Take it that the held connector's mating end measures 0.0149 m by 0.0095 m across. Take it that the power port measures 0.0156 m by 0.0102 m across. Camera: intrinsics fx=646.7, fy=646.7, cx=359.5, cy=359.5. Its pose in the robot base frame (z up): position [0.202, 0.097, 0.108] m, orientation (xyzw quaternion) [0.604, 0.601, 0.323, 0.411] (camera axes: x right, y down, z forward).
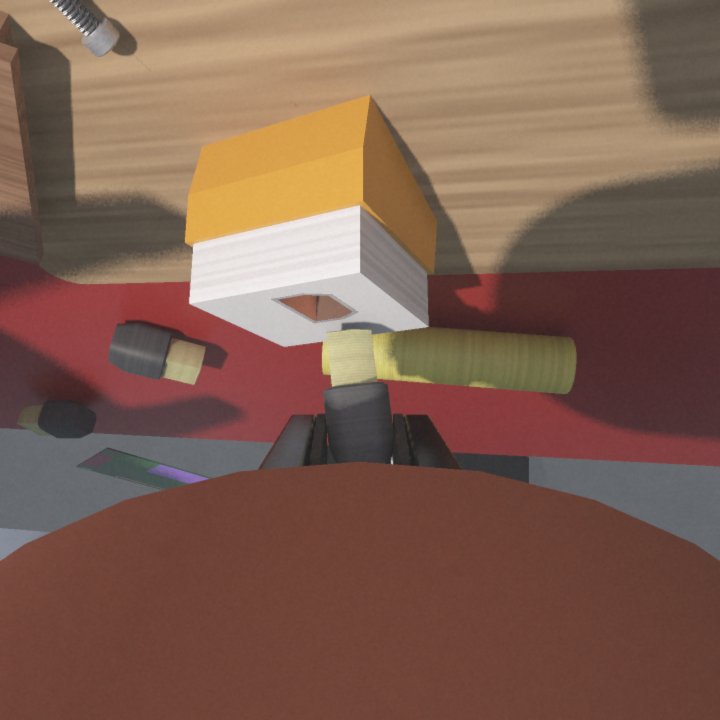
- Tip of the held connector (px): [349, 337]
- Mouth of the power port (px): [319, 307]
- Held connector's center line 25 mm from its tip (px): [362, 450]
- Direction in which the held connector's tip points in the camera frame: [-0.12, -0.98, 0.19]
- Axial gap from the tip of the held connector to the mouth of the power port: 2.6 mm
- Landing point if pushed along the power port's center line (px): [349, 325]
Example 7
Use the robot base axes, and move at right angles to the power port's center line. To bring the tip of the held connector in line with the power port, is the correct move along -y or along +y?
-y
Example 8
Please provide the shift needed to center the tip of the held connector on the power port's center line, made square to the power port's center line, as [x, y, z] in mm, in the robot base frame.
[-12.4, -4.8, 3.3]
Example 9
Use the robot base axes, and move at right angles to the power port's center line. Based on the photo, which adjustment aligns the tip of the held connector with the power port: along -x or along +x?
-x
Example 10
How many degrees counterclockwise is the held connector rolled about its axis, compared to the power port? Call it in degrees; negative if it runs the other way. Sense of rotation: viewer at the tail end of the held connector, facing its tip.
-26
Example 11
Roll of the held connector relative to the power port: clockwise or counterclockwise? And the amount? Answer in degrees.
Clockwise, 26 degrees
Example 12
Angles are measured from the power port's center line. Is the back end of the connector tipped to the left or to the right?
right
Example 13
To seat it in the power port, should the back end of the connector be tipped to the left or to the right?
left
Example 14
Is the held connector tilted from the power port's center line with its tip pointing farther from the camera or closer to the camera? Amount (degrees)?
Closer, 3 degrees
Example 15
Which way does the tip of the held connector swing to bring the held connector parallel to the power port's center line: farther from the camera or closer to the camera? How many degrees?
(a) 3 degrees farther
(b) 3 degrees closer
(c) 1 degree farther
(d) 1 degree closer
a
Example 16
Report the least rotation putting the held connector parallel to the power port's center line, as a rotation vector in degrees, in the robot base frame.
[6, -4, -1]
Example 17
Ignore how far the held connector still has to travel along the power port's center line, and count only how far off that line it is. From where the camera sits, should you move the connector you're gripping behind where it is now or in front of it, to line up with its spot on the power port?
In front
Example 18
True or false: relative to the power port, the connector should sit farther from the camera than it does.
False
